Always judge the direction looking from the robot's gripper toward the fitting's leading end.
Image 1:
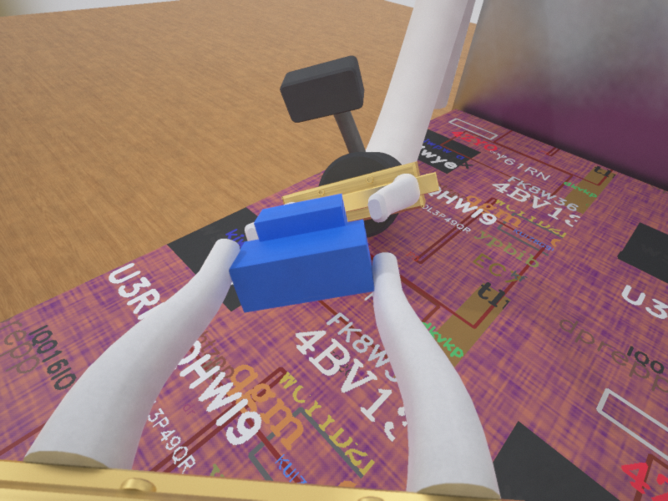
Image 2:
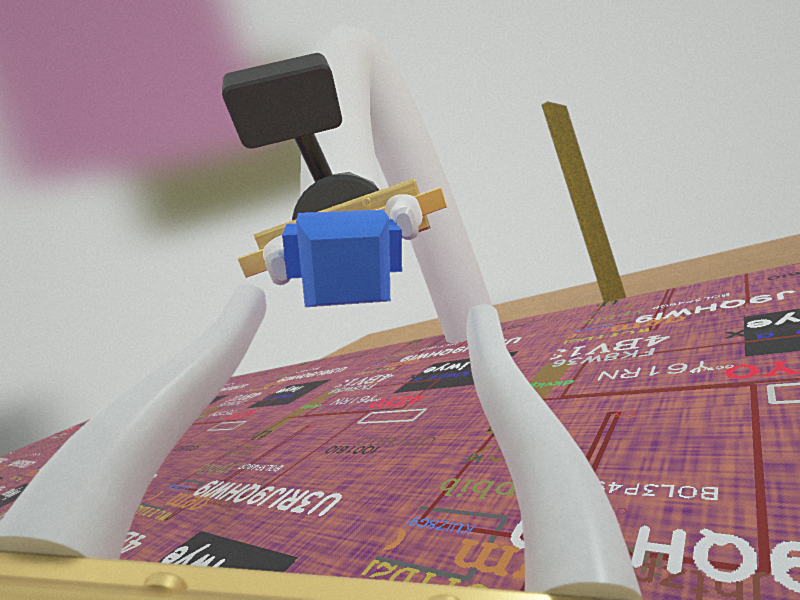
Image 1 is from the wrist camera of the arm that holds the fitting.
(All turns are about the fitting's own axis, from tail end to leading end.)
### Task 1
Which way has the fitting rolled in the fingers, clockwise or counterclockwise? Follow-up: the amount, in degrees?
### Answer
17 deg counterclockwise
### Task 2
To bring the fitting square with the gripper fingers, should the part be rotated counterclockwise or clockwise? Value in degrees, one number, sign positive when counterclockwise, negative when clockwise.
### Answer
-17
